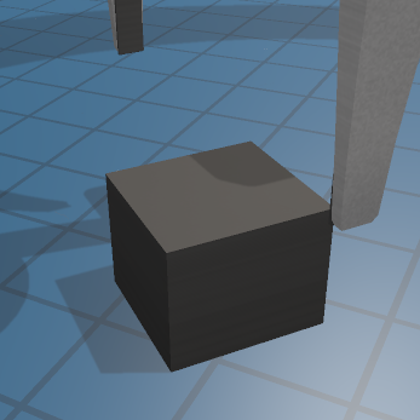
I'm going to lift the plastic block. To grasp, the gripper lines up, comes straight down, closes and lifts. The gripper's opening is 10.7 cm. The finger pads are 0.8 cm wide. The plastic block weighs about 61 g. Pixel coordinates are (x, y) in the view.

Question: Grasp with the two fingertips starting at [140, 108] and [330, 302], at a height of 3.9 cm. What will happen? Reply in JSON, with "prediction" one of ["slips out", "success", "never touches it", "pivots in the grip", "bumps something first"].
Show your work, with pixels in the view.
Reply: Way in: clear.
Between the pads: nothing. They close 0.3 cm short of it.
Answer: {"prediction": "never touches it"}
